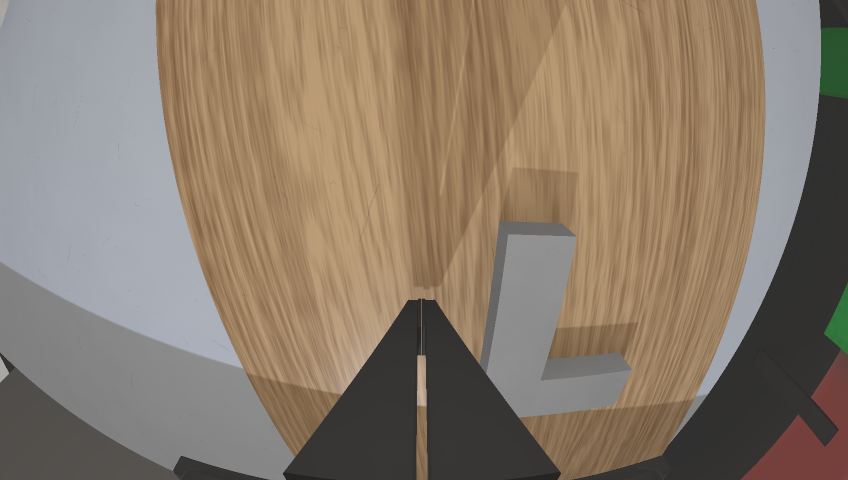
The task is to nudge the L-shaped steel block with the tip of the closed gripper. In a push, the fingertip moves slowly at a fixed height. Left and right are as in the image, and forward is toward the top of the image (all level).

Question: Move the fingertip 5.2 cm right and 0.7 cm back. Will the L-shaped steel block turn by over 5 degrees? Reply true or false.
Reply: true

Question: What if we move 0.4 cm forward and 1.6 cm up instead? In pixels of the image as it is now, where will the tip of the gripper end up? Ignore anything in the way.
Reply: (421, 328)

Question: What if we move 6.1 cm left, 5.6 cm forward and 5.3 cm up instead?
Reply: (172, 225)
